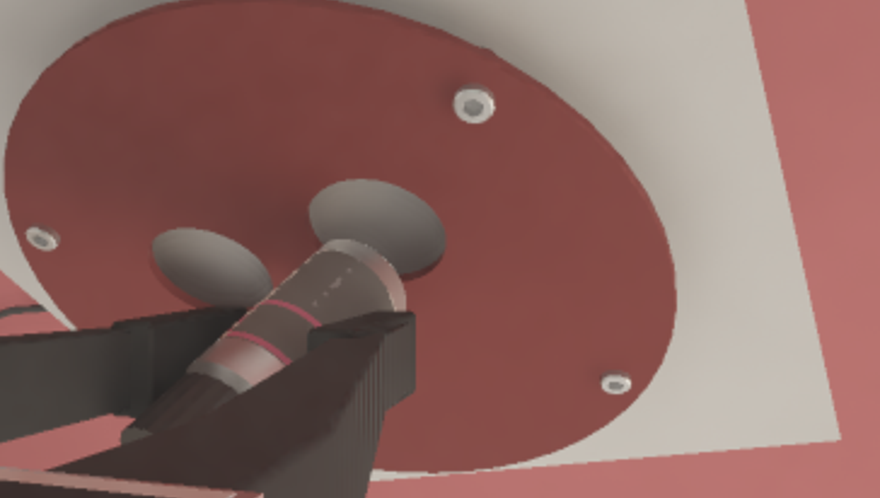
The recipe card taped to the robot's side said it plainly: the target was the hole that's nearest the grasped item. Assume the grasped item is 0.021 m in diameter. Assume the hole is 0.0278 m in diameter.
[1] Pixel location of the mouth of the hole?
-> [375, 234]

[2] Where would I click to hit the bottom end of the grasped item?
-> [365, 279]

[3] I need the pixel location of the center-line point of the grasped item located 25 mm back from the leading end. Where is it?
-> [286, 360]

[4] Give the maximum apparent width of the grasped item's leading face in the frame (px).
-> 86 px

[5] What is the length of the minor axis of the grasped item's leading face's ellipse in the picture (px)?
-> 54 px

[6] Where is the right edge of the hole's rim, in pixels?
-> [443, 255]

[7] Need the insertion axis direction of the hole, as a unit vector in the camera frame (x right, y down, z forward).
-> [0.16, -0.68, 0.71]

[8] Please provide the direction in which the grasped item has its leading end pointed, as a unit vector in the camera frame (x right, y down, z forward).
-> [0.47, -0.51, 0.72]

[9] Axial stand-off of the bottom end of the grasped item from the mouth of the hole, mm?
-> 4.2 mm

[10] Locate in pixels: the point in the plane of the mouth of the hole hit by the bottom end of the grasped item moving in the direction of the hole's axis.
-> [370, 263]

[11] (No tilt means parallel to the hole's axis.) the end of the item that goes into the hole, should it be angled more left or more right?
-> left

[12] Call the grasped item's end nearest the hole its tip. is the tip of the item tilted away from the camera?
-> yes

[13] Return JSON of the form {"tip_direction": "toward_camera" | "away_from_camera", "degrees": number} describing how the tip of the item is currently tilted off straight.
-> {"tip_direction": "away_from_camera", "degrees": 2}

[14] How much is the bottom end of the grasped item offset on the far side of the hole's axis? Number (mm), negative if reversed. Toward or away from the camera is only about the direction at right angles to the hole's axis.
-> 8.6
